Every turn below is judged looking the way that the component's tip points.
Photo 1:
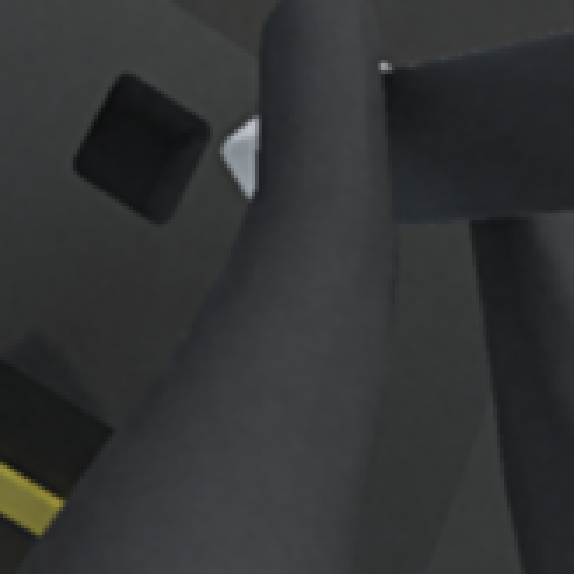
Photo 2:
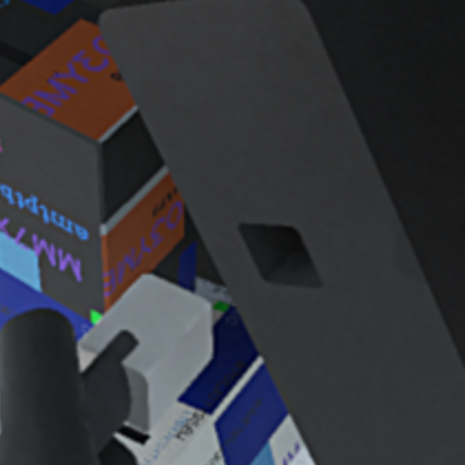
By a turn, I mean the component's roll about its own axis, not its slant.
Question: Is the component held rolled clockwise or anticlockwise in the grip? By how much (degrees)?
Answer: 25° clockwise
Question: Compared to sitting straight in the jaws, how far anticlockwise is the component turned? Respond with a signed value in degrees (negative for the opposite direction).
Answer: -25
